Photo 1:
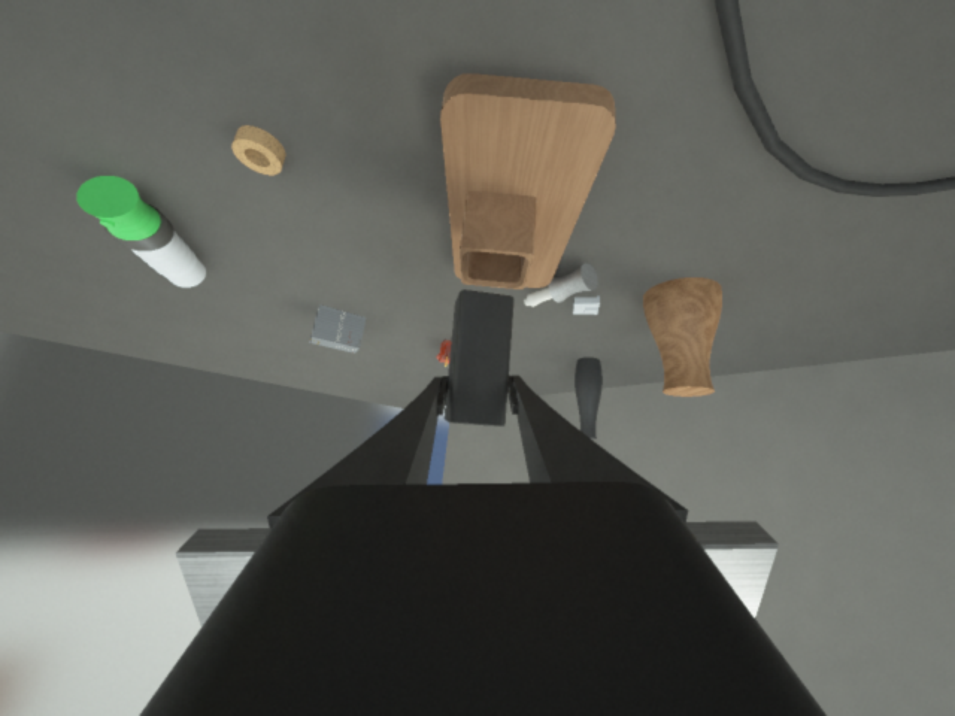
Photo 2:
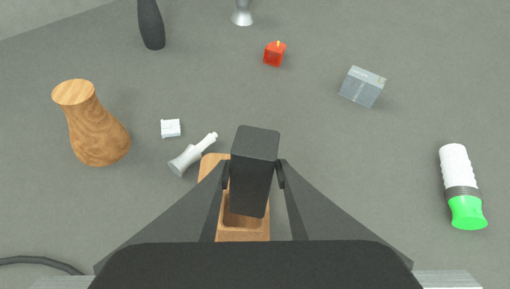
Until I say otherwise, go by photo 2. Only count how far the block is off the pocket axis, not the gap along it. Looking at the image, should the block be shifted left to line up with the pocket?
Yes
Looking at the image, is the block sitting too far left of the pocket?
No
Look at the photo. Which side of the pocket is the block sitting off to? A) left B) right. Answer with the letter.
B
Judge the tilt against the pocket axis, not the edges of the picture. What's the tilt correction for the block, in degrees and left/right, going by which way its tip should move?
2° left
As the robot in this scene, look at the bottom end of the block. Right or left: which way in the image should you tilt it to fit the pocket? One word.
left
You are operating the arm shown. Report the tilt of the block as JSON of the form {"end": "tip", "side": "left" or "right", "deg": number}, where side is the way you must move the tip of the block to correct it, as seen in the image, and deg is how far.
{"end": "tip", "side": "left", "deg": 2}
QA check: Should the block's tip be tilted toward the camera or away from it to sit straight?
The tip should be tilted 9° away from the camera.
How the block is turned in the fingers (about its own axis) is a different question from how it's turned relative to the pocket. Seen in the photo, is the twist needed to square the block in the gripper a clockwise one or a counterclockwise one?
It's a counterclockwise twist.
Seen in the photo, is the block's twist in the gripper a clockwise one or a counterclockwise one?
It's a clockwise twist.
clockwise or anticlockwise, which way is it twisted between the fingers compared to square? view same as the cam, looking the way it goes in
clockwise
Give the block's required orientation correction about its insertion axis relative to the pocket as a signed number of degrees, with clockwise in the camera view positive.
-10°
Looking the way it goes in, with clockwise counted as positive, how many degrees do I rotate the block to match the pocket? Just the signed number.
-10
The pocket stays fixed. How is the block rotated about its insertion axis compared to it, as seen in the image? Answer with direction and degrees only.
clockwise 10 degrees
